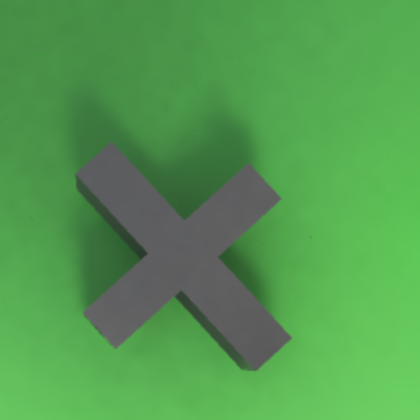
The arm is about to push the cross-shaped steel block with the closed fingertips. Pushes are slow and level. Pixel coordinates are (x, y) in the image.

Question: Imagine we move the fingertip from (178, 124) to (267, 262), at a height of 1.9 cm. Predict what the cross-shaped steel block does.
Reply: It slides, and turns clockwise by about 40° (seen from above).
